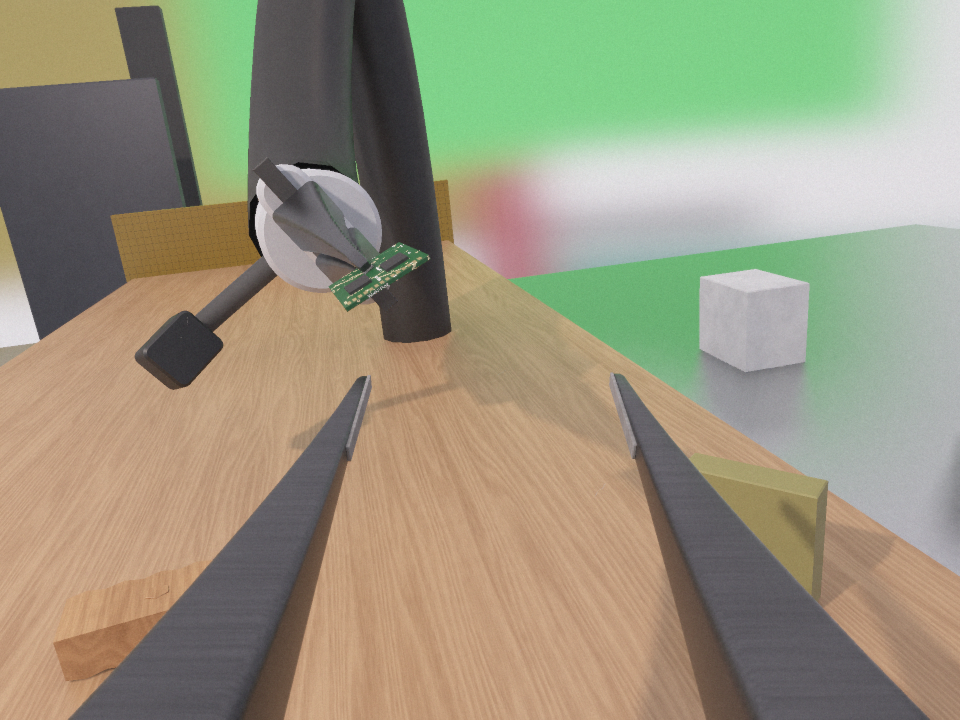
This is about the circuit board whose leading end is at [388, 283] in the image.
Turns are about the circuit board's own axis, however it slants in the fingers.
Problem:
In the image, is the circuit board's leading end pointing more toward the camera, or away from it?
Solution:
Toward

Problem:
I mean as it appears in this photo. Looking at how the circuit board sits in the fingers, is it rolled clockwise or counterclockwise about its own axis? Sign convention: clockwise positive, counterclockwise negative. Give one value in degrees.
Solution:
10
